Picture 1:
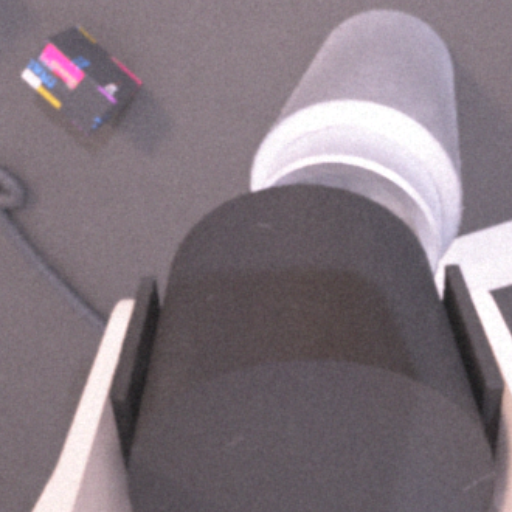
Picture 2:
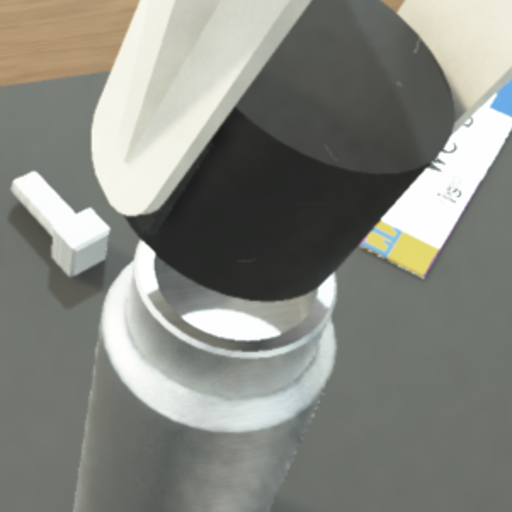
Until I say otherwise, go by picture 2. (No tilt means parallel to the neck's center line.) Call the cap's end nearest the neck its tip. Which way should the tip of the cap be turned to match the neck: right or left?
Right
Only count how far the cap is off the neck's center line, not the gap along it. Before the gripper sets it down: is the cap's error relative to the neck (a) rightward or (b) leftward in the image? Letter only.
b
